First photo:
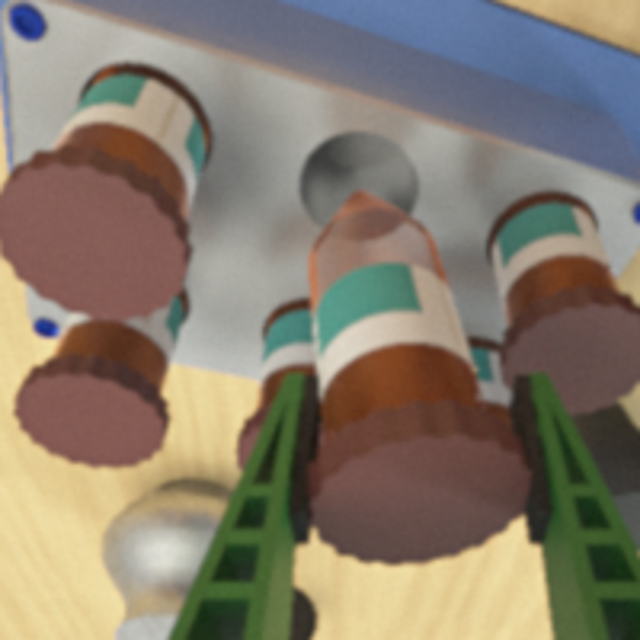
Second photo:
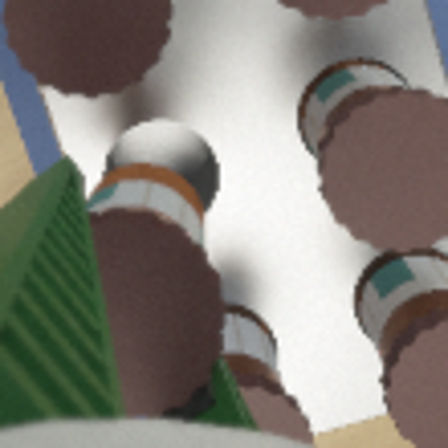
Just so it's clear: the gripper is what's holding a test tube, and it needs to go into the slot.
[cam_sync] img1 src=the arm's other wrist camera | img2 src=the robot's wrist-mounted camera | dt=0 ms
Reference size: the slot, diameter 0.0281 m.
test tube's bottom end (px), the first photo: [361, 204]
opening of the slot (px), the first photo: [359, 189]
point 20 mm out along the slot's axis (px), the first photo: [358, 238]
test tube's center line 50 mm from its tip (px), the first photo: [392, 360]
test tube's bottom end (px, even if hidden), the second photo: [149, 199]
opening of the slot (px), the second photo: [161, 178]
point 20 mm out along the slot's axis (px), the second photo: [163, 205]
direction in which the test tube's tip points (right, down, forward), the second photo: [0.08, -0.12, 0.99]
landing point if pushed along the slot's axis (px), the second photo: [148, 183]
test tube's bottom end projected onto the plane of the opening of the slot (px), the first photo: [361, 176]

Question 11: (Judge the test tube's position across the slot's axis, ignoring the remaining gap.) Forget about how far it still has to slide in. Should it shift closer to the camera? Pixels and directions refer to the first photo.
No

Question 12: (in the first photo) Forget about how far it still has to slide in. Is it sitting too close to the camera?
Yes

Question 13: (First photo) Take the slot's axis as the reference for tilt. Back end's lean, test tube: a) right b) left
a

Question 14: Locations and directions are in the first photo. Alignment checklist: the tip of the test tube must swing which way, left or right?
right
